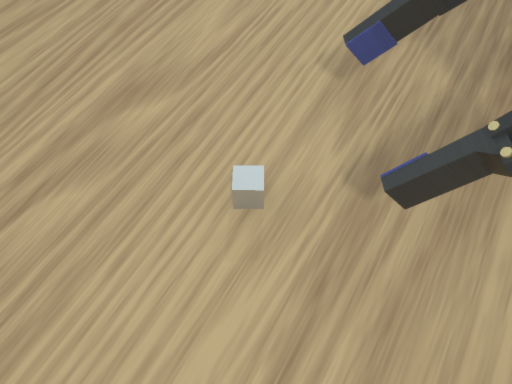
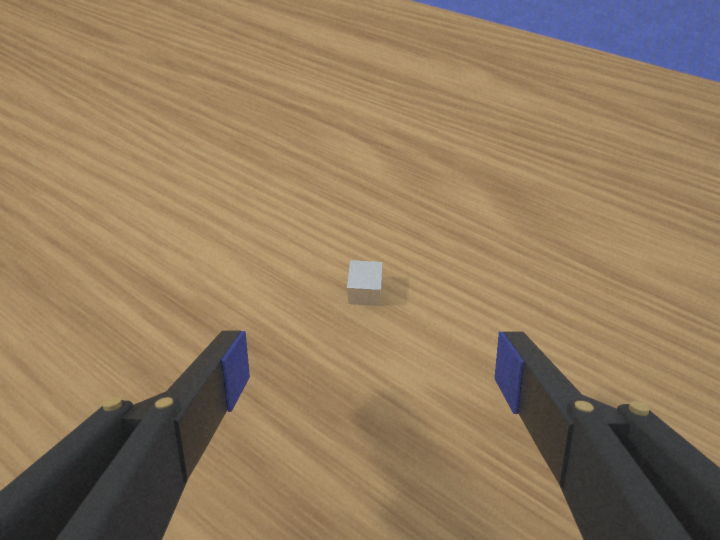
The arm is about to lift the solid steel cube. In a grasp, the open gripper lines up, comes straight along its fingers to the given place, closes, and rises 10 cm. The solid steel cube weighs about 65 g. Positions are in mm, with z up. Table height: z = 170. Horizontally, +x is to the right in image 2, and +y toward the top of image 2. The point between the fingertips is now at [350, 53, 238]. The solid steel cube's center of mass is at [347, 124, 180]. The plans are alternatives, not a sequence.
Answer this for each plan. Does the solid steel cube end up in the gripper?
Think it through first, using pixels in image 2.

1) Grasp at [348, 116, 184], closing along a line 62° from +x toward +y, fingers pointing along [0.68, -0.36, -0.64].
Open fingertips: [322, 362] and [401, 231]
Their height above the table: 14 mm
Way in: clear.
The fingers overlap it by 17 mm from their tips.
Width at the pads: 25 mm
Once gripped, the pads press on it head-on.
Weight: about 65 g
Center of mass: [365, 283]
The pads can hold that.
Answer: Yes.

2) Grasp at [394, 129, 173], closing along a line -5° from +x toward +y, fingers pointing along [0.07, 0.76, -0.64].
Open fingertips: [357, 276] and [518, 287]
Their height above the table: 3 mm
Way in: a finger hits the solid steel cube at [347, 287].
Answer: No.

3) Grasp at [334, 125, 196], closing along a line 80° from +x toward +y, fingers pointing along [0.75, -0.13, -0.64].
Open fingertips: [323, 347] and [357, 204]
Their height above the table: 26 mm
Way in: clear.
Between the pads: nothing. They close 6 mm short of it.
Answer: No.
